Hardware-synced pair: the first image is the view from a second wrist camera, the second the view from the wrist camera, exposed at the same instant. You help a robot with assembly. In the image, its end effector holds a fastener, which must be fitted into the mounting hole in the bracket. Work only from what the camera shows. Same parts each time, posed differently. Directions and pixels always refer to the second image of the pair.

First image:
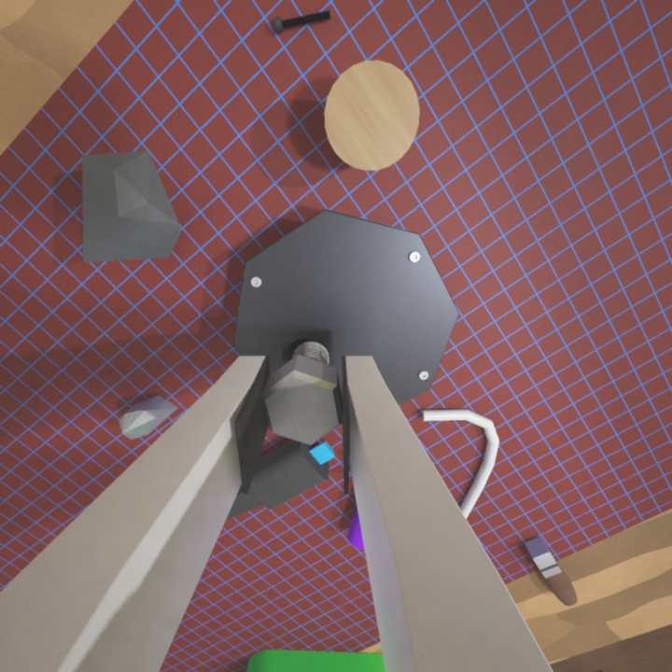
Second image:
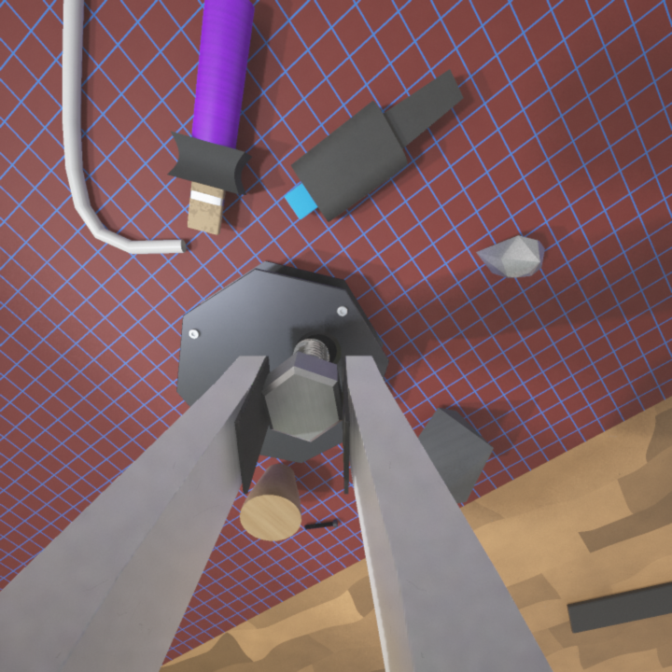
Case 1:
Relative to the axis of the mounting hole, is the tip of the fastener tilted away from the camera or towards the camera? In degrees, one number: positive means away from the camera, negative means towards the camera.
0
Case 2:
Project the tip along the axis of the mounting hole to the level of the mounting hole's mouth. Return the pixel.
(311, 352)

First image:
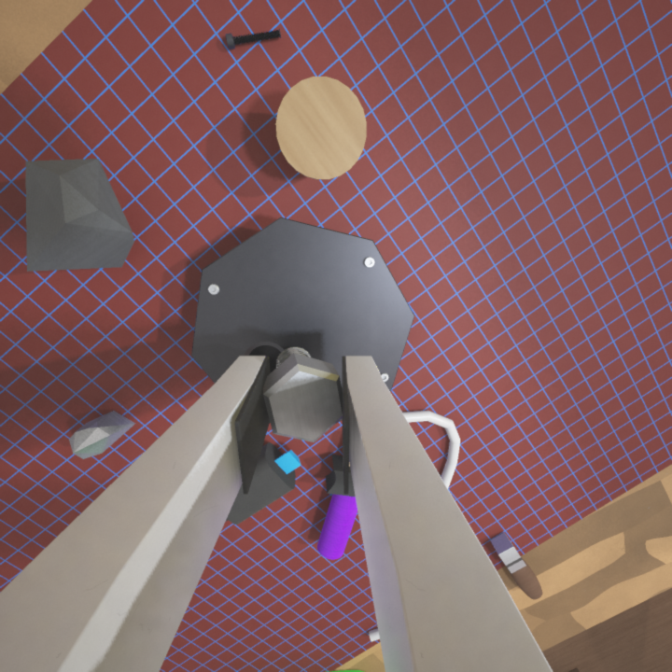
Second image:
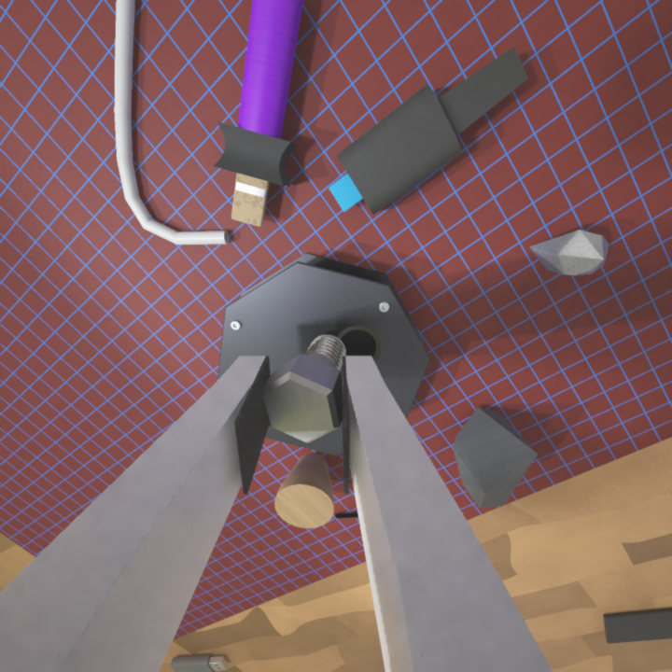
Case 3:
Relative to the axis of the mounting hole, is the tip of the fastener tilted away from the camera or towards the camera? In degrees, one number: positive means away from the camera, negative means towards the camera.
-4
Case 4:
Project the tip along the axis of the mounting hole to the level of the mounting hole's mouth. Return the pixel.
(329, 347)

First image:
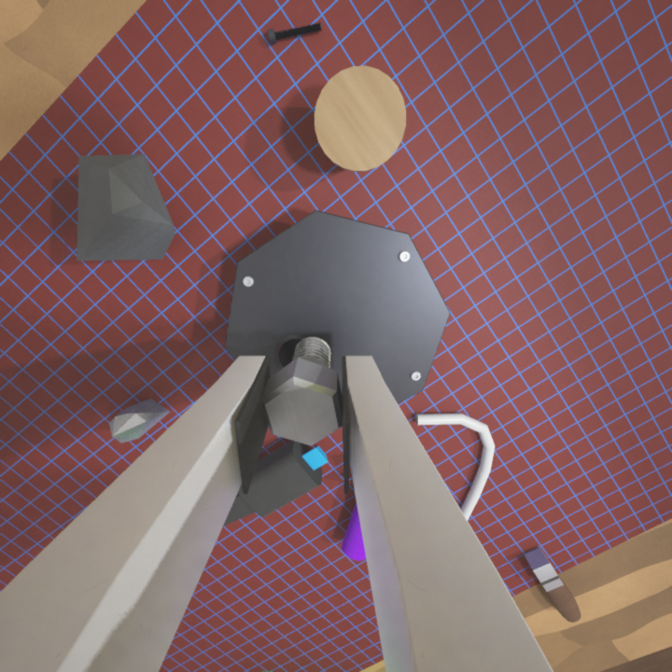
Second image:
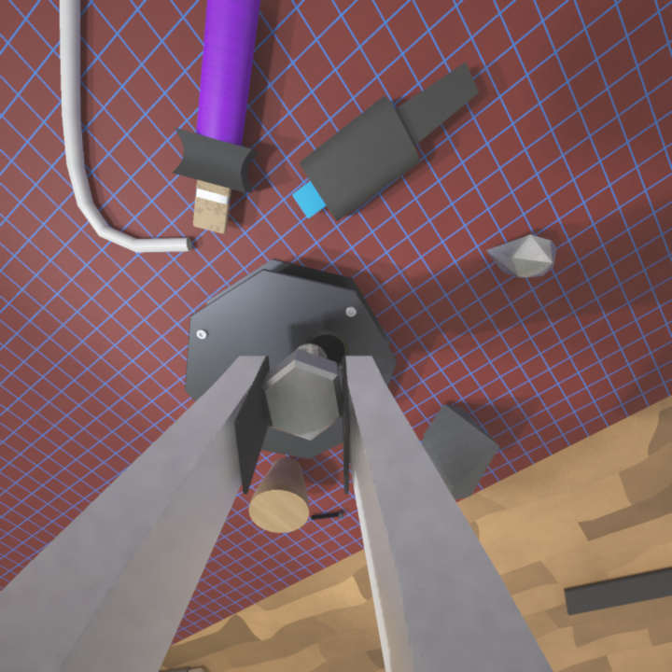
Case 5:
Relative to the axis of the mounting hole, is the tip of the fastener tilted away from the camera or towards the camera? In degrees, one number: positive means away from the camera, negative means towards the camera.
+9
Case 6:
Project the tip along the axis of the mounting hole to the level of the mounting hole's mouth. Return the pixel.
(309, 358)
